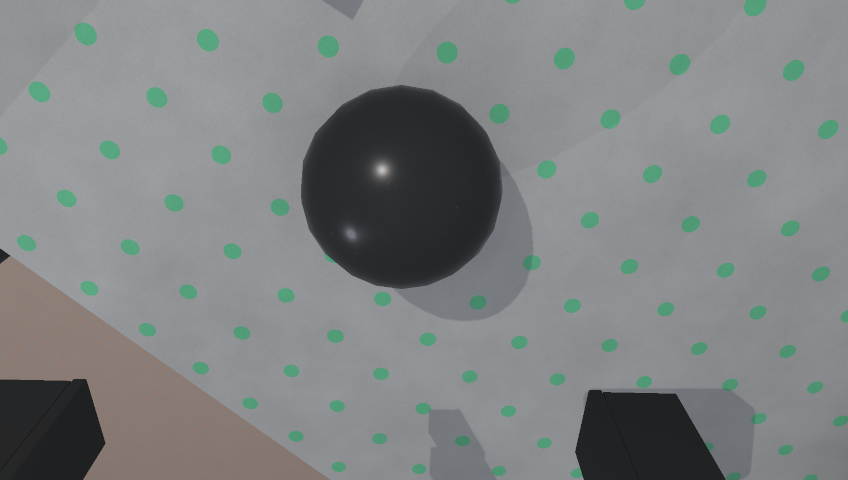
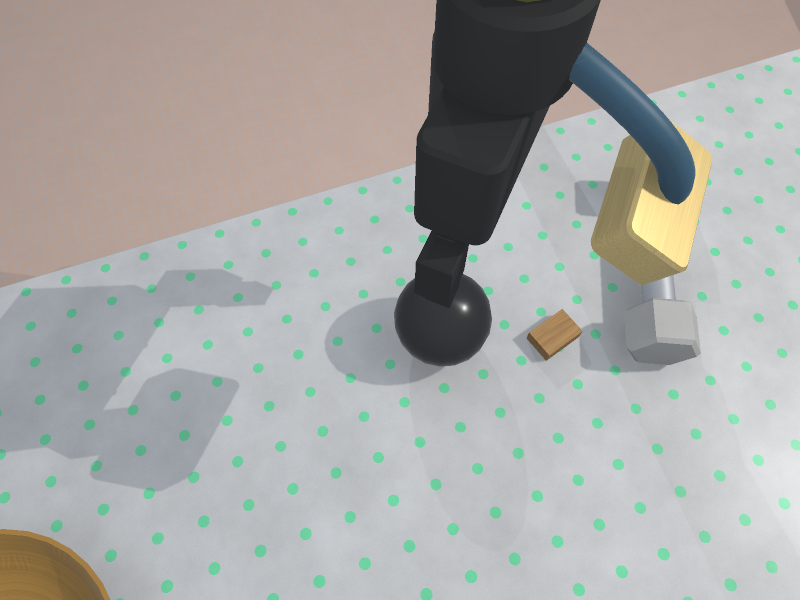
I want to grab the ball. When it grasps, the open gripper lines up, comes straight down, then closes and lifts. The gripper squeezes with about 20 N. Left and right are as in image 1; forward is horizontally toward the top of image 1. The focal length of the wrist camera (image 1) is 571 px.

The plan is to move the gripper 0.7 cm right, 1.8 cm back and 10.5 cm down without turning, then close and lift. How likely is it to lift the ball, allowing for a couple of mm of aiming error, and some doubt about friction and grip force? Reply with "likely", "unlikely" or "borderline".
borderline

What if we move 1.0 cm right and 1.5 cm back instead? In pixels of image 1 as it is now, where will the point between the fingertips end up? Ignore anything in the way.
[405, 479]
